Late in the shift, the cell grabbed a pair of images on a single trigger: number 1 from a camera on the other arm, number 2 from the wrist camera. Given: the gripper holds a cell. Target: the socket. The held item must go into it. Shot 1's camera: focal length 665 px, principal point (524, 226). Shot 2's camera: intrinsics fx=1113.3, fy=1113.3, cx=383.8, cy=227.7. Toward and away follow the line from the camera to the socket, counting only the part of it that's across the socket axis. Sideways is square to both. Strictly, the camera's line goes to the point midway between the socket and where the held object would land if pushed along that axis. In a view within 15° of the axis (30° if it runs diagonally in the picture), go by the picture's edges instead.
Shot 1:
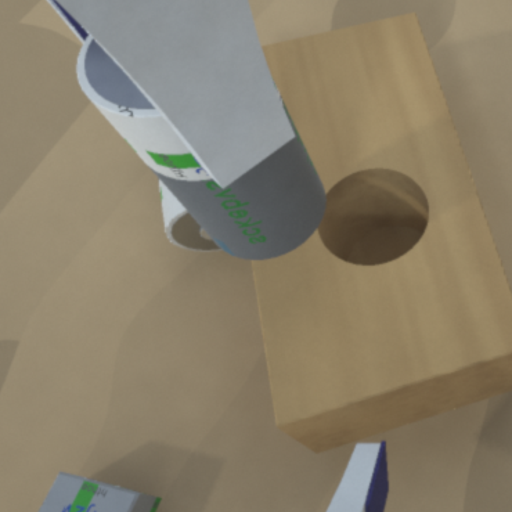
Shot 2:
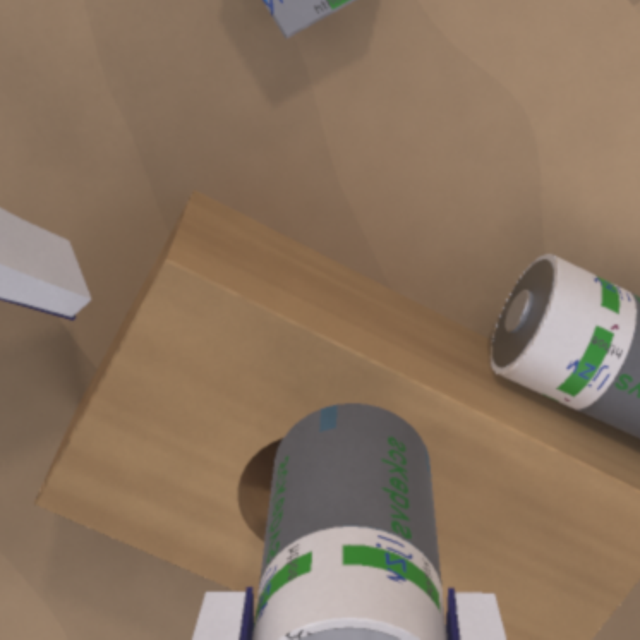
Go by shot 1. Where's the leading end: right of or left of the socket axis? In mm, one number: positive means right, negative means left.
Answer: -21
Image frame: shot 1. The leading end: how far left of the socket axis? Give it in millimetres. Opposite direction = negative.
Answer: +21
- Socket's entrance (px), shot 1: (373, 215)
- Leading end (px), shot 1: (267, 208)
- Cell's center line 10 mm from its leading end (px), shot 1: (251, 184)
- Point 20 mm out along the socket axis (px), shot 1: (357, 172)
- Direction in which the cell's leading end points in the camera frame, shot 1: [-0.02, 0.47, 0.88]
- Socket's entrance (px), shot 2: (312, 496)
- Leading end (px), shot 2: (352, 469)
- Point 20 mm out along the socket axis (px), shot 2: (307, 566)
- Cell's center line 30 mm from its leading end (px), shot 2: (350, 592)
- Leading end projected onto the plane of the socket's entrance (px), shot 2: (353, 407)
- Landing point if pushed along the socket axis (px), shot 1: (292, 246)
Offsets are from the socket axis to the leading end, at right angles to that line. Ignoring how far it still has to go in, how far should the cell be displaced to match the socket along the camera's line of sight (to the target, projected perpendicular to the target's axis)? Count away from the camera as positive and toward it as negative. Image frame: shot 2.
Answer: +20 mm
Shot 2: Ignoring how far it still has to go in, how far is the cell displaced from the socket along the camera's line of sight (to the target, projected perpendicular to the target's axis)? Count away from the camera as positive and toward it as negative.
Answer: -20 mm
